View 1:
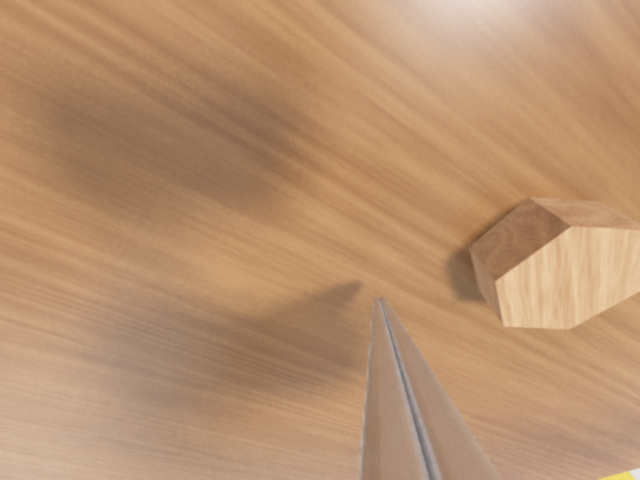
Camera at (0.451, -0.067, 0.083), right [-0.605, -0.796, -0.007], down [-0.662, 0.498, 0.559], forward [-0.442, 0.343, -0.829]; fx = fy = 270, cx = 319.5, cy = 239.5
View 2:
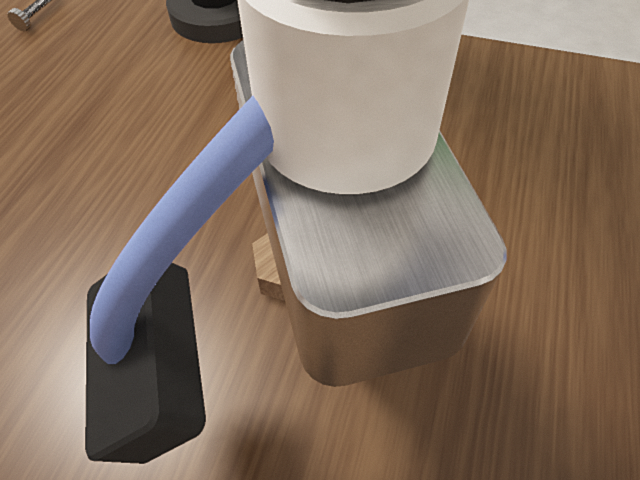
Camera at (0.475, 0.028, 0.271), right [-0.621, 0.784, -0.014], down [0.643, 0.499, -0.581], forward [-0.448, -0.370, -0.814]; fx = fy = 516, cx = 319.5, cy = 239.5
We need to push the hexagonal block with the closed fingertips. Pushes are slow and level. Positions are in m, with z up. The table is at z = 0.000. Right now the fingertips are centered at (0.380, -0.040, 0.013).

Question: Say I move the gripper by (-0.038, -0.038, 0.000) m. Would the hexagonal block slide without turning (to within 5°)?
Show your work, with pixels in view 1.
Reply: The push goes from (378, 301) to (517, 315).
In view 1, it goes mostly right.
The center of mass is at (550, 266). Projected to the push's height, it's at (558, 274).
The push's line passes below the center of mass.
Pushing right, below the center of mass, turns it counterclockwise.
Answer: No.

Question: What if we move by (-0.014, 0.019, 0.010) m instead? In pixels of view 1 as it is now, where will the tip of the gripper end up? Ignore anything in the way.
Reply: (357, 361)

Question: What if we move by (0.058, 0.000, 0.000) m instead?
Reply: (268, 179)

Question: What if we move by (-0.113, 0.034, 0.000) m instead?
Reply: (425, 432)
